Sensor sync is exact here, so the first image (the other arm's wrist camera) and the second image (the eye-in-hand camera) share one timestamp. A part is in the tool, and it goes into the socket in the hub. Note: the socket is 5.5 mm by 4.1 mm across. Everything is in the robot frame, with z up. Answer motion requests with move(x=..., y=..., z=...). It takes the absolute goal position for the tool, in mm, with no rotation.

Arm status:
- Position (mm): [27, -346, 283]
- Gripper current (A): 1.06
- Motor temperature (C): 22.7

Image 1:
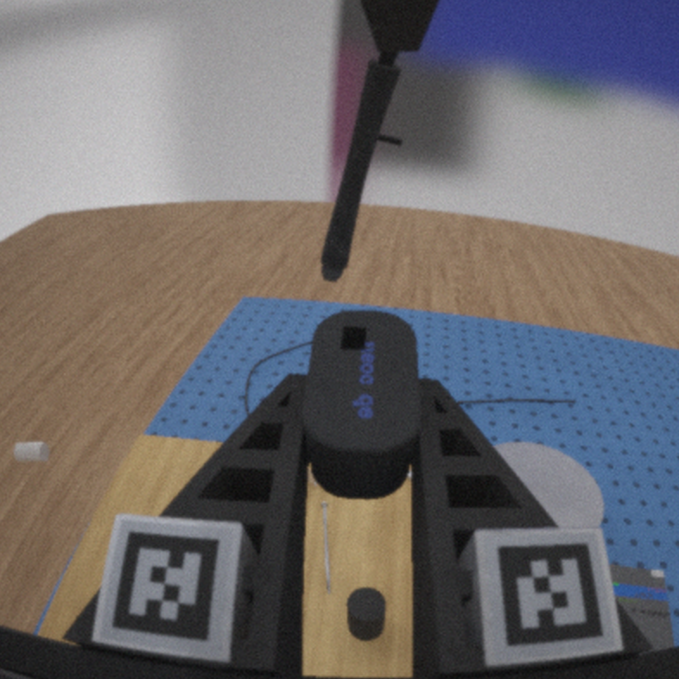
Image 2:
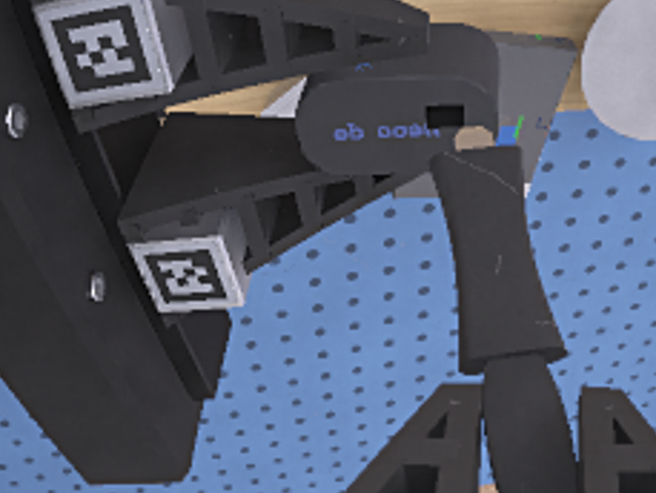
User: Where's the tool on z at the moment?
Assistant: 283
